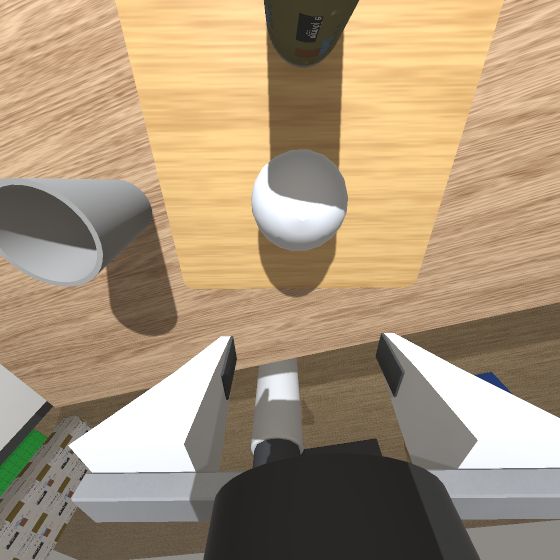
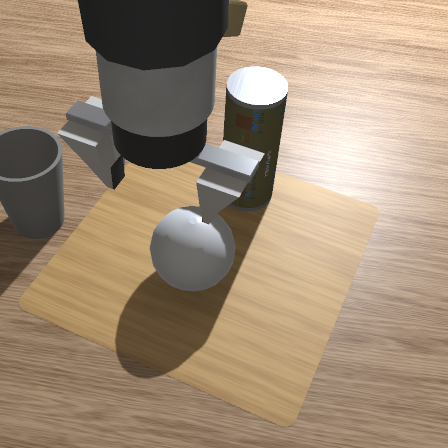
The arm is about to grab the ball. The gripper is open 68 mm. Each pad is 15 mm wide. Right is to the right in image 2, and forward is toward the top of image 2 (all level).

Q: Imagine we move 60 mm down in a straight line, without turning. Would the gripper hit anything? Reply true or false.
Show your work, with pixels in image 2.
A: Path of the gripper's tip: (162, 198) to (164, 251)
Height above the table: 143 mm to 83 mm
Nothing is in the way.
Answer: false
